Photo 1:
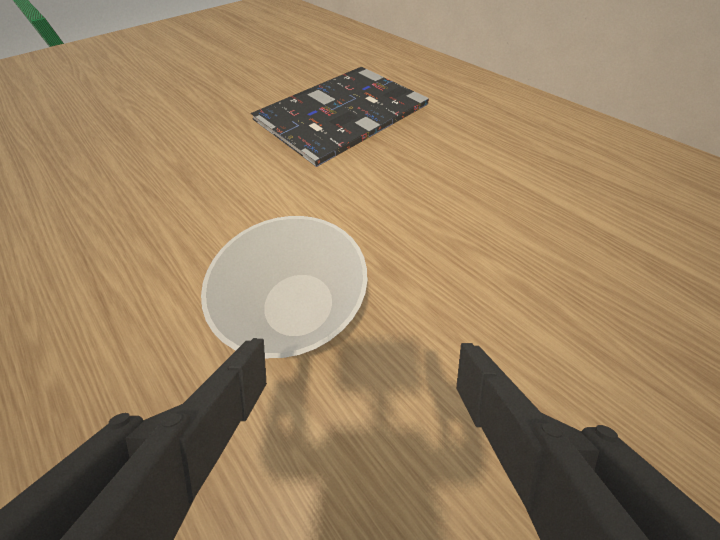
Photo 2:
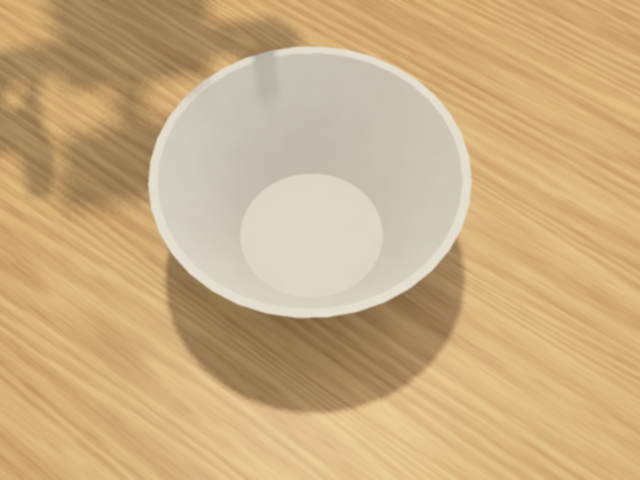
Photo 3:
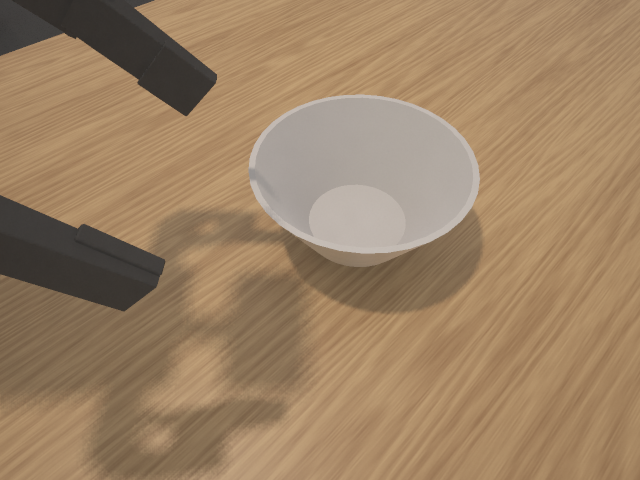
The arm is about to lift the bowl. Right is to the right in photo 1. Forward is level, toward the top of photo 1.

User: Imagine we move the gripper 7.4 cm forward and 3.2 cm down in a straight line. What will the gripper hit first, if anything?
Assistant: Nothing
